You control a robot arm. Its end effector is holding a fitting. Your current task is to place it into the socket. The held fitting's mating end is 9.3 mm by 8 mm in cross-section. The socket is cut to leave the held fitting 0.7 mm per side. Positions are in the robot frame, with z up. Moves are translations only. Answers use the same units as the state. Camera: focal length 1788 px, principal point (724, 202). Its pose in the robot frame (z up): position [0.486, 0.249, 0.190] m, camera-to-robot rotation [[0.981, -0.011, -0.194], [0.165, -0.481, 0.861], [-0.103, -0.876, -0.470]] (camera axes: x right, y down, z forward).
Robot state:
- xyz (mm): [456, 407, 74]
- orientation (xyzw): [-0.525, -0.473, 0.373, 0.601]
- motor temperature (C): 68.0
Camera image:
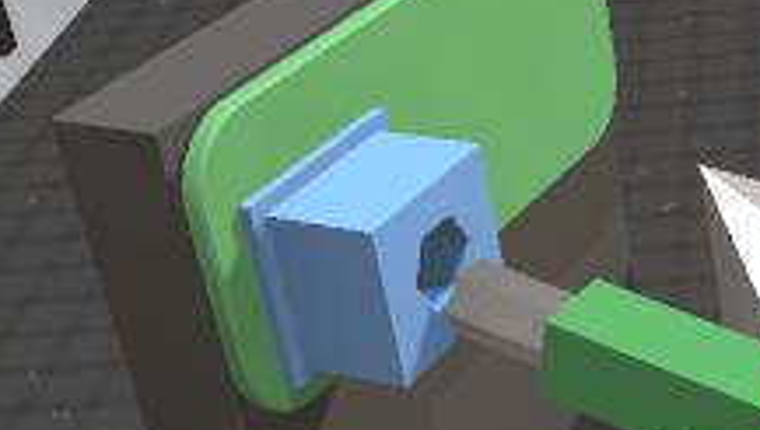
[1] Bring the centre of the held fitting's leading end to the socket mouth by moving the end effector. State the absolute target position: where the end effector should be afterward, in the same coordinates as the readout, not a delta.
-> [455, 406, 79]
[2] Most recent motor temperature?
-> 68.0 C
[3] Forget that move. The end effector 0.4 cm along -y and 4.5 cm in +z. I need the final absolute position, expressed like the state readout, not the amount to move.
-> [456, 403, 119]
